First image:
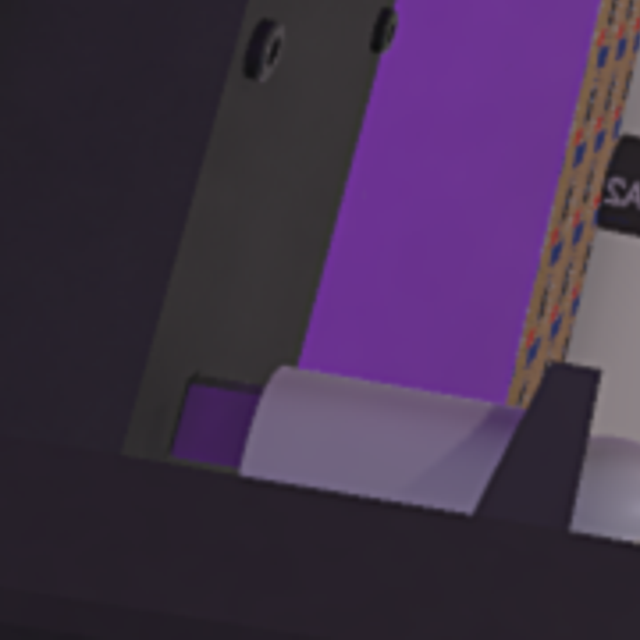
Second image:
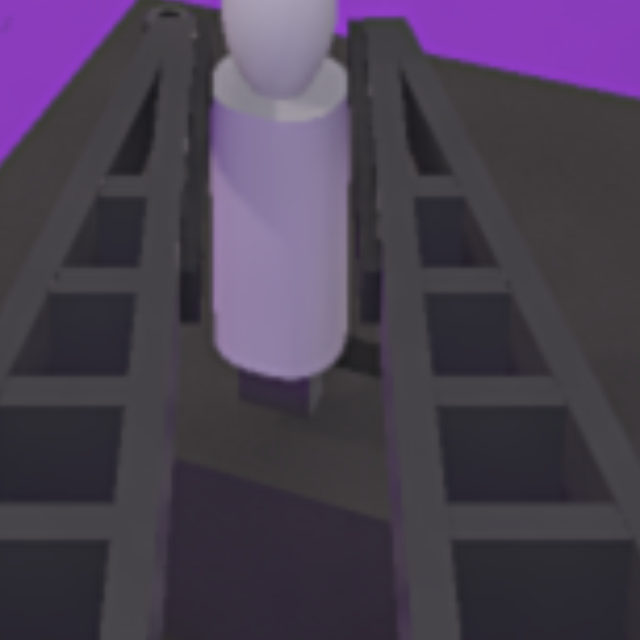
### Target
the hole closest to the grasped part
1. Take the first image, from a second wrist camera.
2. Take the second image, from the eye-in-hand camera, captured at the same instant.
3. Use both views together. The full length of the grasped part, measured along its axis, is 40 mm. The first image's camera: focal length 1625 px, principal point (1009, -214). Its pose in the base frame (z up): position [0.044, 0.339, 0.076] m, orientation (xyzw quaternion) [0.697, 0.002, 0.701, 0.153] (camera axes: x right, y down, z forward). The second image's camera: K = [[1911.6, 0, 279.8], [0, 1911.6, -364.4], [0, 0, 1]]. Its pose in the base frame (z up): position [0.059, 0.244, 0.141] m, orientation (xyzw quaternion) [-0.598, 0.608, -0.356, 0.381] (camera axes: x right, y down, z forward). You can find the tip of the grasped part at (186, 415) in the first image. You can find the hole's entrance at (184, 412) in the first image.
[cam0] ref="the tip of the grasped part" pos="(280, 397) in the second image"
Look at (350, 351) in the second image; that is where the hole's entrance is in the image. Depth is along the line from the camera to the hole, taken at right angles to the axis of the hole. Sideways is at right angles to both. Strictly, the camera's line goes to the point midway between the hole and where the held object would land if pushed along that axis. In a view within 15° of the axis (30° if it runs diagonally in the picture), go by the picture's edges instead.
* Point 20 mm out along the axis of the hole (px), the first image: (422, 453)

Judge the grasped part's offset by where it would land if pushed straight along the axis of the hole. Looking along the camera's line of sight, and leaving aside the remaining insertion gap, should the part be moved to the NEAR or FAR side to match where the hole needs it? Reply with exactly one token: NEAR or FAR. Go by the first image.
FAR
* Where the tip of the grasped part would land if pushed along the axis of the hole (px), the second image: (280, 422)

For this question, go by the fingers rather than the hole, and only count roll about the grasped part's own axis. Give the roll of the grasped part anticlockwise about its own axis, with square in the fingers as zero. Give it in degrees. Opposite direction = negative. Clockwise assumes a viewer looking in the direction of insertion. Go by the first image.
-21
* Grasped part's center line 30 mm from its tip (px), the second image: (279, 55)
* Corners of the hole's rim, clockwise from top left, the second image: (320, 326), (395, 346), (381, 377), (304, 356)
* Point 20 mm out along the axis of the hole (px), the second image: (353, 139)
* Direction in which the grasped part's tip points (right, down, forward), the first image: [-0.97, -0.23, -0.13]

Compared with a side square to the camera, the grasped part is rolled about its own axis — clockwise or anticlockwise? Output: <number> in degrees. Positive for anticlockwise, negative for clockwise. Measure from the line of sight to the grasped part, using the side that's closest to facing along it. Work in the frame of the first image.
17
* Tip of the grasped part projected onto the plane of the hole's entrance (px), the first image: (155, 409)
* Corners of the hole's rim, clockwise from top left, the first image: (187, 379), (201, 369), (181, 444), (166, 456)
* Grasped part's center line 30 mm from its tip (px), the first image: (561, 479)
